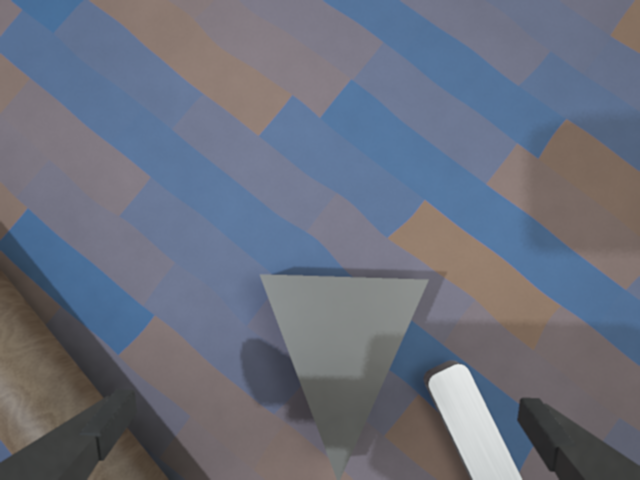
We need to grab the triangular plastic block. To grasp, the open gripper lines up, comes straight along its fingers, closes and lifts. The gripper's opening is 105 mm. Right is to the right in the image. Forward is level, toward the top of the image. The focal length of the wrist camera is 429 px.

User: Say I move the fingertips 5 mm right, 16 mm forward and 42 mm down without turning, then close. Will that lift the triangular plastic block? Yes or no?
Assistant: Yes

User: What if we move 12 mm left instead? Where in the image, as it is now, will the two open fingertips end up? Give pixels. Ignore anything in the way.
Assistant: (93, 400) and (472, 408)
